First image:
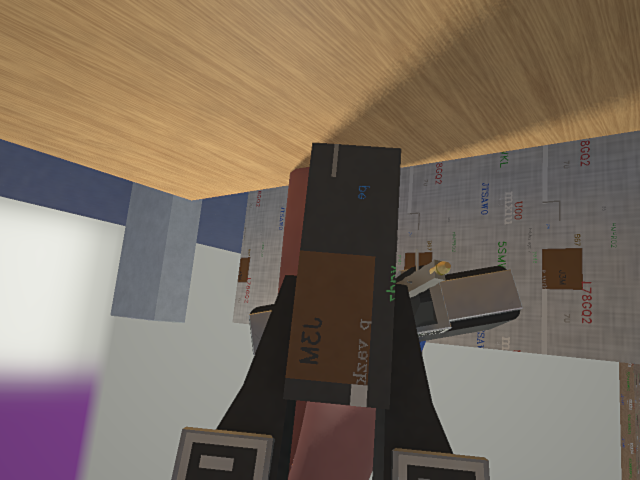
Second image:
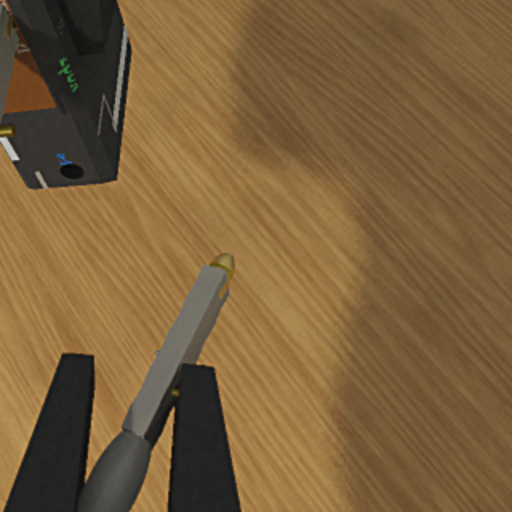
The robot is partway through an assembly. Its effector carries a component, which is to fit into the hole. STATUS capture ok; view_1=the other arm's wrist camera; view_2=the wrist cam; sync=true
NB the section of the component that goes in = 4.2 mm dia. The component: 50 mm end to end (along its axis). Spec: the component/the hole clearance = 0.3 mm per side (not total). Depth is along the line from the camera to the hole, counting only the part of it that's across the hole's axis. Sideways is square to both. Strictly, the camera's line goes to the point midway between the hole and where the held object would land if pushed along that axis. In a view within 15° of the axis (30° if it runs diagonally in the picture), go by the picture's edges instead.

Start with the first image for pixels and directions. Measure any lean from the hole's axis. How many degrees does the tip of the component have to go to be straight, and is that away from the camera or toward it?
14°, toward the camera
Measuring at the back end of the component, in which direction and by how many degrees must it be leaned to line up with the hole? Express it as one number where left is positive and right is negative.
-16°
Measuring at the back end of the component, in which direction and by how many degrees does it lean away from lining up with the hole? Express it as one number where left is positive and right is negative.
+16°
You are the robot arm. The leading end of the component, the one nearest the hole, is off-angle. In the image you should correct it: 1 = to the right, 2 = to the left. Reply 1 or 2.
2
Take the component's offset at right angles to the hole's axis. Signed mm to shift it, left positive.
28 mm
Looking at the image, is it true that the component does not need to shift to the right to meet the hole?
Yes
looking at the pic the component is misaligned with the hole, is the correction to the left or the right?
to the left
